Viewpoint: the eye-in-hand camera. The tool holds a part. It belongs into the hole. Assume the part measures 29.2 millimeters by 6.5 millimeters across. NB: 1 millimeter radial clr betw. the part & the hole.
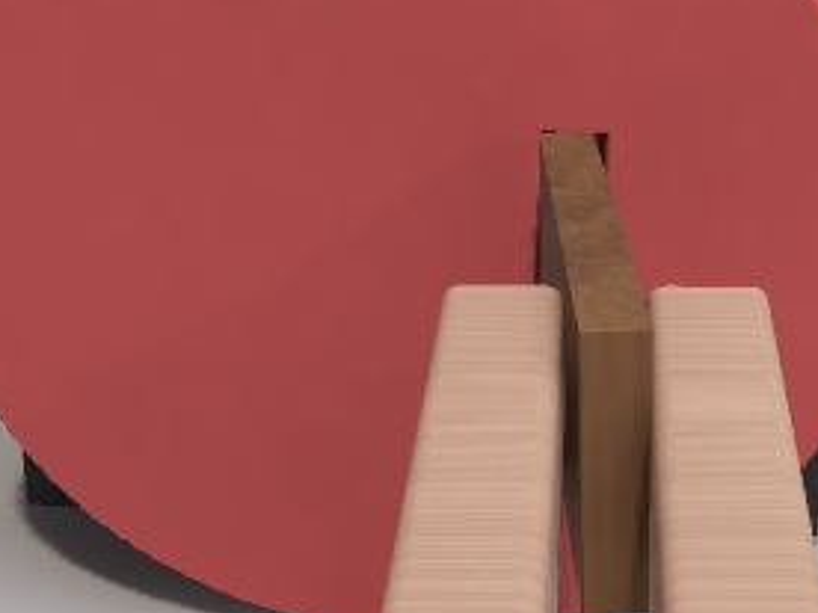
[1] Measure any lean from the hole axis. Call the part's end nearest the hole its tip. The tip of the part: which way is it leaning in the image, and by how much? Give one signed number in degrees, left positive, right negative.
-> 5.6°
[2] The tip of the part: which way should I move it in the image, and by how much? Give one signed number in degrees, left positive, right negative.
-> -5.6°
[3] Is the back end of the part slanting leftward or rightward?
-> It slants rightward.
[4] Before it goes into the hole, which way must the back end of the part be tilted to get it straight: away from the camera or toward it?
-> The back end must be tilted 6.2° away from the camera.
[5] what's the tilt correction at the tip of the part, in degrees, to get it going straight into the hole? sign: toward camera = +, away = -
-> +6.2°
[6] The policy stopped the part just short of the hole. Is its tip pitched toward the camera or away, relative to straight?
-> Its tip is pitched away from the camera.
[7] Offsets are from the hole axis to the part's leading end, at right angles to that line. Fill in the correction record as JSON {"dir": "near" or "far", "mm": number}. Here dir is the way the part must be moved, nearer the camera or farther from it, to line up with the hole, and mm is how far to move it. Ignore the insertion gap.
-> {"dir": "far", "mm": 5}
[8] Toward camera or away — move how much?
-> 5 mm away from the camera.
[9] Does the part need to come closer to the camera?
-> No.
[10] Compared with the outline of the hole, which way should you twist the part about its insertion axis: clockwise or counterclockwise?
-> Twist it clockwise.
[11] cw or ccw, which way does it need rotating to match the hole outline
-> cw
